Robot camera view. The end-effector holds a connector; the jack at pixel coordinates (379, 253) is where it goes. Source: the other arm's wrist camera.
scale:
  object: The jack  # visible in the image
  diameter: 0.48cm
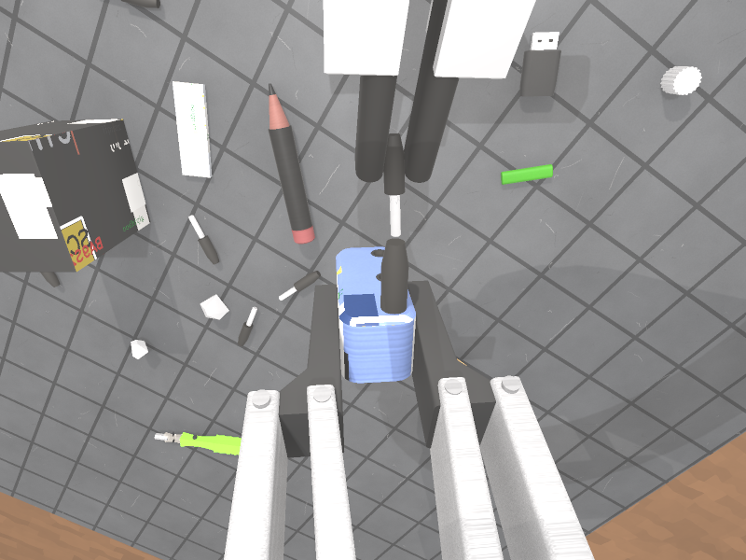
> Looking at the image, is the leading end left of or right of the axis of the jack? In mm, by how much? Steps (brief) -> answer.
Leading end at (395, 235), jack at (379, 253)
Gap along the axis ≈ 1.4 mm
Pushed straight in, it lands at (395, 239)
Its miss has a component of 15.6 px right
Scale that way ≈ 2.57 px/mm
Offset = 15.6 / 2.57 = 6.1 mm
=> 6.1 mm right
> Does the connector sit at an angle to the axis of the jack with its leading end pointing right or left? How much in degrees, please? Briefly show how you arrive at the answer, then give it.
Leading end at (395, 235)
30 mm back along its center line: (393, 160)
If it were straight, that would be at (398, 160)
The difference has a component of 4.6 px left
At about 2.72 px/mm, that's 4.6 / 2.72 = 1.7 mm
Its back end leans asin(1.7 / 30) = 3° that way, so its leading end points right
=> 3 deg right
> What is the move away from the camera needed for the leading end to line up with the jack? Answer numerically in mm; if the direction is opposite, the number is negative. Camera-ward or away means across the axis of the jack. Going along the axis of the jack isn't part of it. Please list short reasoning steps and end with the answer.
Leading end at (395, 235), jack at (379, 253)
Gap along the axis ≈ 1.4 mm
Pushed straight in, it lands at (395, 239)
Its miss has a component of 14.4 px away from the camera
Scale that way ≈ 1.05 px/mm
Offset = 14.4 / 1.05 = 13.7 mm
=> -13.7
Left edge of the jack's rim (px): (373, 253)
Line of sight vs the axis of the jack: 65 deg
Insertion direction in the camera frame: [0.00, 0.88, 0.48]
